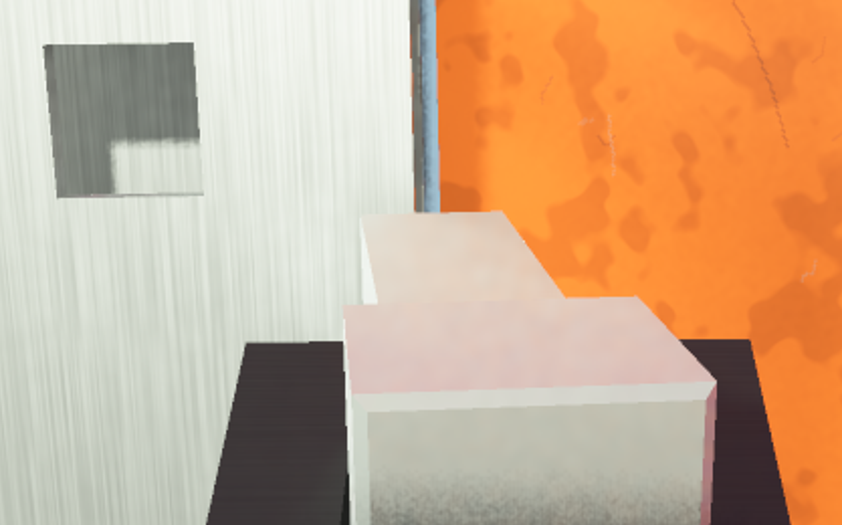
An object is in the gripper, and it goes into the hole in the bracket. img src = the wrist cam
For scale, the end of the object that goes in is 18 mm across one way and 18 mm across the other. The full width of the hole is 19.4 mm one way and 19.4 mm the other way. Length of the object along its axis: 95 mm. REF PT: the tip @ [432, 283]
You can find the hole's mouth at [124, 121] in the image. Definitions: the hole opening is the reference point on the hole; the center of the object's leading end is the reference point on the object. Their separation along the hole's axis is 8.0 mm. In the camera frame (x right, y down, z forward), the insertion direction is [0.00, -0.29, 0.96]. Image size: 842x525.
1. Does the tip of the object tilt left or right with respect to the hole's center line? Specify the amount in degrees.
Left, 6.1°
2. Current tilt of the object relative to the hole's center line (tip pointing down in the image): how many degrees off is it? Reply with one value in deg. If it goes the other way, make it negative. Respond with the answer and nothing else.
-3.2
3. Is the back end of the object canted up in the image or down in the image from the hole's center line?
Down
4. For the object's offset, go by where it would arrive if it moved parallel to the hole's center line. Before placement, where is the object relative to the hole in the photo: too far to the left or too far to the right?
It's too far to the right.
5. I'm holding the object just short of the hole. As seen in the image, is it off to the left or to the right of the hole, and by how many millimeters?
To the right, 40.2 mm
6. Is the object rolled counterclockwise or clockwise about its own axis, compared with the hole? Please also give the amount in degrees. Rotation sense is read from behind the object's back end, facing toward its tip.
Clockwise, 0.3°
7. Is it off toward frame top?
No
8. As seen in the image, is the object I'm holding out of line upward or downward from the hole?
downward
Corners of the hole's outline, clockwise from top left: [42, 44], [193, 42], [203, 196], [56, 198]
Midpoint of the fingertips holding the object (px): [497, 388]
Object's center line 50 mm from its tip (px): [472, 389]
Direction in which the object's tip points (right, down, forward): [-0.10, -0.34, 0.94]
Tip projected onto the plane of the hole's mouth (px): [434, 274]
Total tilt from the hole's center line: 6.9°
